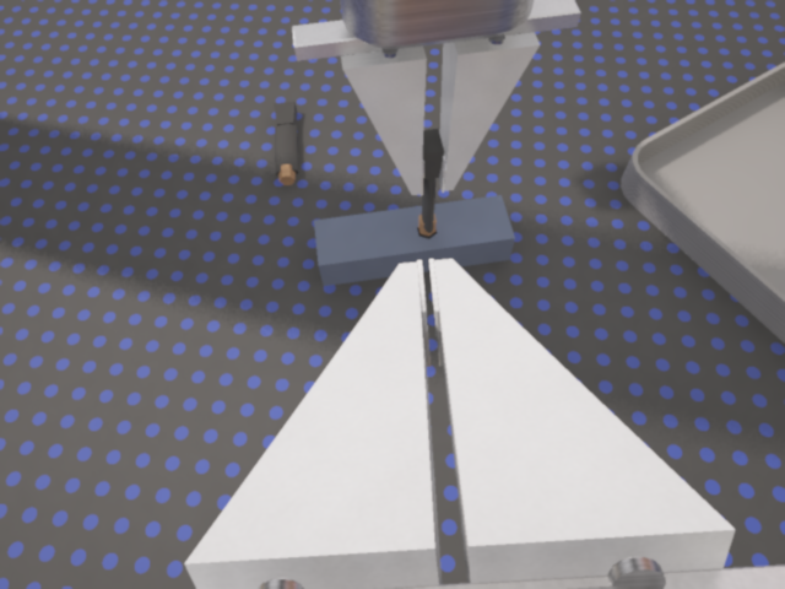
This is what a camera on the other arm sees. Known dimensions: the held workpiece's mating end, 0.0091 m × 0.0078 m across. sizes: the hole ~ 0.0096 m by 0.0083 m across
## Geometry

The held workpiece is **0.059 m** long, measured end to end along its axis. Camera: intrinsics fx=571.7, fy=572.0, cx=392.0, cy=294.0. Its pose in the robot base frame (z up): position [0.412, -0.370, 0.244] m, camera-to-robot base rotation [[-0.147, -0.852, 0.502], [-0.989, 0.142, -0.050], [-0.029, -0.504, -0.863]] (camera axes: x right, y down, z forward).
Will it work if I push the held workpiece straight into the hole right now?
Yes. It's lined up and straight, so push it straight in.
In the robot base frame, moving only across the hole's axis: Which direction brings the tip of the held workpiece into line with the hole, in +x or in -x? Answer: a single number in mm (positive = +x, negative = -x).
0.0
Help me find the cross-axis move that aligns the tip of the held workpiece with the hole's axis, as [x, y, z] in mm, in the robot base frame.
[0.0, 0.0, 0.0]
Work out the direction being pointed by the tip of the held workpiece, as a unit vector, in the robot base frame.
[0.00, 0.00, -1.00]
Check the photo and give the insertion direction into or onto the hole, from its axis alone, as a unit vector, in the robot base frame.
[0.00, 0.00, -1.00]
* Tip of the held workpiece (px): (427, 229)
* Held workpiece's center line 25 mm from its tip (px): (428, 196)
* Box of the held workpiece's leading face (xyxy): [419, 222, 435, 235]
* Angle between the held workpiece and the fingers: 0°
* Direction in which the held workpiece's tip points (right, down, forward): [0.03, 0.50, 0.86]
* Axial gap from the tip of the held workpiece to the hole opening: 1.4 mm
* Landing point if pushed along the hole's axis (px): (427, 230)
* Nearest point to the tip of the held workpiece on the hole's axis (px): (427, 229)
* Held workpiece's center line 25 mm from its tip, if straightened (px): (428, 196)
